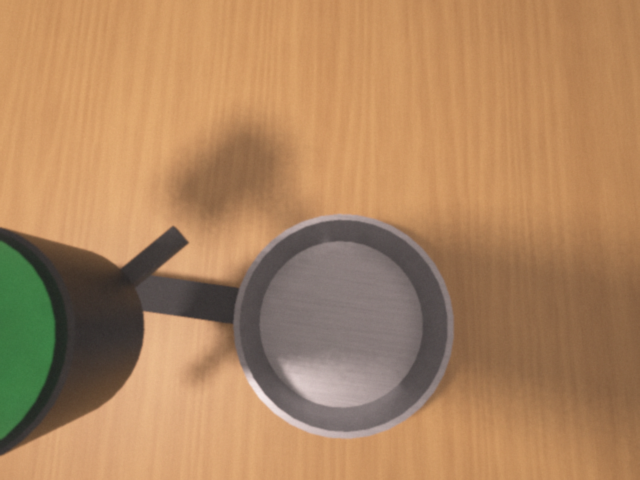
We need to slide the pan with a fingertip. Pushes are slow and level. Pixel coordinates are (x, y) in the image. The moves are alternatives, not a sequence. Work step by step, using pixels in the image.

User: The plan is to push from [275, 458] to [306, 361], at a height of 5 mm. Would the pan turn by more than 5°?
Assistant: Center of mass: [319, 318]
The line of the push goes through the center of mass.
That leaves almost no lever to turn it.
Answer: No.

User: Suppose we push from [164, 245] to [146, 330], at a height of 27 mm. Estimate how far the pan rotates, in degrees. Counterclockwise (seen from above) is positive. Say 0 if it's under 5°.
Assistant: Center of mass: [319, 318]
Looking along the push, its line passes 102 mm right of the center of mass.
Pushing on the right turns it counterclockwise.
Answer: 20

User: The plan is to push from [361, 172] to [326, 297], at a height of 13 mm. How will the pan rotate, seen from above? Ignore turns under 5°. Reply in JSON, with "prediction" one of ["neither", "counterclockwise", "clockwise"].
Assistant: Center of mass: [319, 318]
Looking along the push, its line passes 1 mm left of the center of mass.
That leaves almost no lever to turn it.
Answer: {"prediction": "neither"}

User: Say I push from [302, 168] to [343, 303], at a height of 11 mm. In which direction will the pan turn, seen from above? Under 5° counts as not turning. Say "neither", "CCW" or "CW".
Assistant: Center of mass: [319, 318]
Looking along the push, its line passes 17 mm left of the center of mass.
Pushing on the left turns it clockwise.
Answer: CW

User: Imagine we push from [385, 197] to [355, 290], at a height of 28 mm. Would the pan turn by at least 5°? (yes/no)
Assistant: Center of mass: [319, 318]
Looking along the push, its line passes 16 mm left of the center of mass.
Pushing on the left turns it clockwise.
Answer: yes

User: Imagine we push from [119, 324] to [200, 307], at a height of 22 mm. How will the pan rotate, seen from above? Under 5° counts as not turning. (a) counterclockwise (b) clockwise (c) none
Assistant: Center of mass: [319, 318]
Looking along the push, its line passes 21 mm left of the center of mass.
Pushing on the left turns it clockwise.
Answer: b
